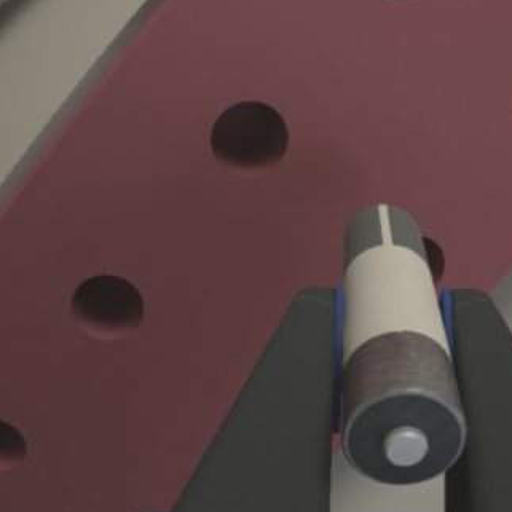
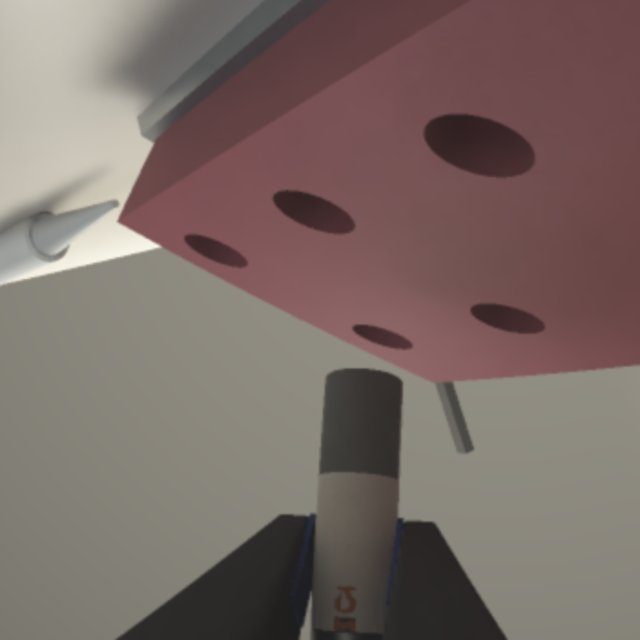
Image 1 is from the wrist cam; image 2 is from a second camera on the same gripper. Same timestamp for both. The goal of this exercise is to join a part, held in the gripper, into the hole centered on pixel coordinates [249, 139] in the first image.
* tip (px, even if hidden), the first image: (382, 240)
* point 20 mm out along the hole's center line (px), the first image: (269, 180)
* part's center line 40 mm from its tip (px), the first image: (401, 414)
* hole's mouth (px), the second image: (507, 319)
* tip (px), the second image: (364, 378)
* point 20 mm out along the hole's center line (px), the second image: (474, 446)
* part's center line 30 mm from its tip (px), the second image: (353, 600)
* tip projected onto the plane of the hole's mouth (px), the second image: (399, 268)
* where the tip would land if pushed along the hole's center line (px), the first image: (351, 200)

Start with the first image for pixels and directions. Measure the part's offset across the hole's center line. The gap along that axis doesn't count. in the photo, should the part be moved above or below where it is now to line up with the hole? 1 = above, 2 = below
1

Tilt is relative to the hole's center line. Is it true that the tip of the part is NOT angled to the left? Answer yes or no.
yes

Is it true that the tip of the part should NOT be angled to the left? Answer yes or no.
no

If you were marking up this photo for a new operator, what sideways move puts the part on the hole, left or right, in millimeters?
Left, 15.6 mm

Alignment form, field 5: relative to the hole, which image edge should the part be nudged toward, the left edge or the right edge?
Left edge

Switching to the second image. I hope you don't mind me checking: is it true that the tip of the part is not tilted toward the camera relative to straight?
Yes

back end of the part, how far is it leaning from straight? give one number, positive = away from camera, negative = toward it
-3°

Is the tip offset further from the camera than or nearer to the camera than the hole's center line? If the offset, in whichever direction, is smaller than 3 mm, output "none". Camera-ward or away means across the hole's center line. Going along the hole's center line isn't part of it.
nearer

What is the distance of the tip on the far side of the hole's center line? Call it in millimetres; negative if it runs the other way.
-8.1

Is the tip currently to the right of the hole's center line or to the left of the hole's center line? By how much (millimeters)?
left, 17.1 mm

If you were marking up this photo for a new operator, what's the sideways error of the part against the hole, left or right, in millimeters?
Left, 17.1 mm
